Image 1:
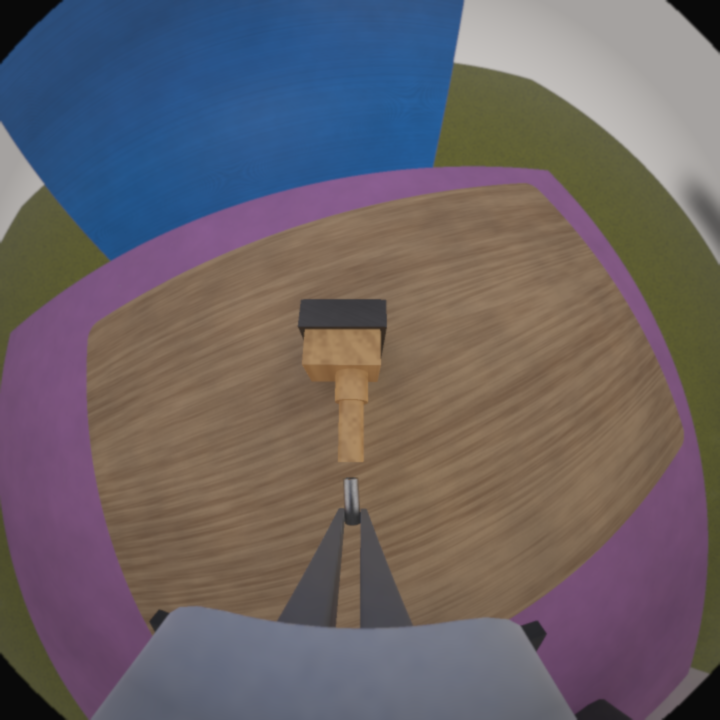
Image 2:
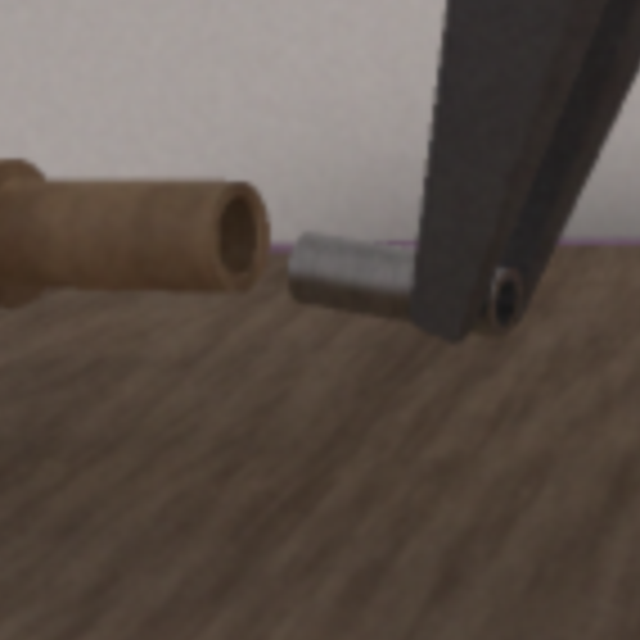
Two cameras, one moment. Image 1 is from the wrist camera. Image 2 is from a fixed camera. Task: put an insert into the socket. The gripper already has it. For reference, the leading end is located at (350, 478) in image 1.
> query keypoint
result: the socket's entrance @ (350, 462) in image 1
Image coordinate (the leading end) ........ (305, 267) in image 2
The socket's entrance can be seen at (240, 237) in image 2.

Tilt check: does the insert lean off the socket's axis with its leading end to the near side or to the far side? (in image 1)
near side
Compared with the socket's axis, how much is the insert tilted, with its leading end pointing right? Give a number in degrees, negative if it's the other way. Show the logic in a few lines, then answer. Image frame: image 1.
Leading end at (350, 478)
20 mm back along its center line: (352, 520)
If it were straight, that would be at (350, 521)
The difference has a component of 2.4 px right
At about 2.27 px/mm, that's 2.4 / 2.27 = 1.1 mm
Its back end leans asin(1.1 / 20) = 3° that way, so its leading end points left
So: -3
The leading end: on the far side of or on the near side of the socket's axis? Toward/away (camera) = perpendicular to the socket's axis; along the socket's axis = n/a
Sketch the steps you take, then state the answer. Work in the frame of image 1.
Image 1: leading end at (350, 478), socket at (350, 462)
Image 2: leading end at (305, 267), socket at (240, 237)
Let g be the gap along the axis, d the offset away from image 1's camera, and s the offset to the right in image 1
s ≈ 0.1 mm
In image 1 it looks 7.3 mm out along the axis: 1.0 g = 7.3
In image 2 it looks 2.8 mm across the axis (down is positive): 1.0 d - 0.06 s = 2.8
Solving: g = 7.3 mm, d = 2.8 mm
So: far side
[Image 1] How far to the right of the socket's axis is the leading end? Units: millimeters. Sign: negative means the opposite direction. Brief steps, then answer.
Leading end at (350, 478), socket at (350, 462)
Gap along the axis ≈ 7.3 mm
Pushed straight in, it lands at (350, 462)
Its miss has a component of 0.2 px right
Scale that way ≈ 2.29 px/mm
Offset = 0.2 / 2.29 = 0.1 mm
So: 0.1
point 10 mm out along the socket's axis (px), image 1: (350, 484)
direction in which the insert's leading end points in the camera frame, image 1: [-0.04, -0.98, 0.22]
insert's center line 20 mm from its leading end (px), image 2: (490, 299)
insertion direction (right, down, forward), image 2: [-0.89, -0.04, 0.46]
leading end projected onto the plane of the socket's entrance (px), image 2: (241, 266)
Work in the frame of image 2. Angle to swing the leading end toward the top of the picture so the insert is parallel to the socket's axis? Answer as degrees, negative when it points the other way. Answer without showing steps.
-8
